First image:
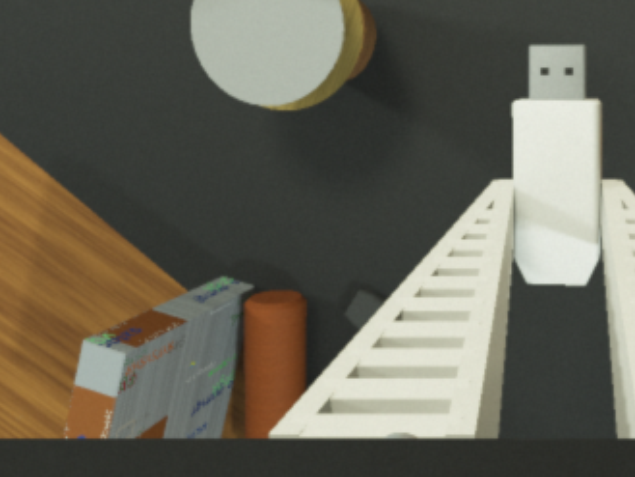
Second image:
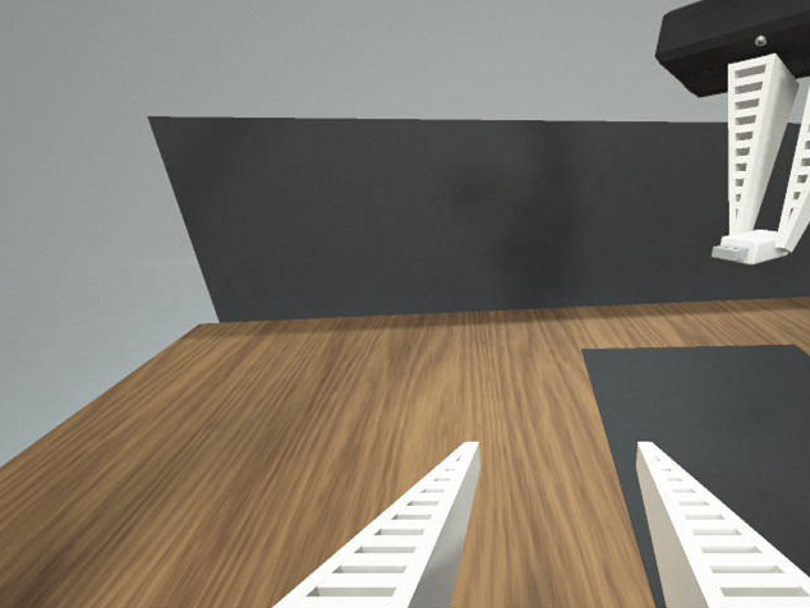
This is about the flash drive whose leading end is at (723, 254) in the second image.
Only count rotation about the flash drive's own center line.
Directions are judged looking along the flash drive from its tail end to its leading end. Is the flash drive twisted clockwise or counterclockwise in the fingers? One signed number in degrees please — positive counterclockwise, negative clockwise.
6
